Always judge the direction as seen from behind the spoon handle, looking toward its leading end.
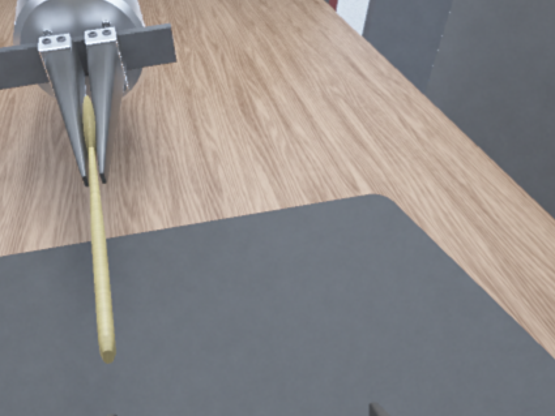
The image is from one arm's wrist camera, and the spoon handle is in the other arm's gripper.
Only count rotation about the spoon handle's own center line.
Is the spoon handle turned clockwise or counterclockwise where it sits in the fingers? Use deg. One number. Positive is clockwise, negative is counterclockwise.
-9
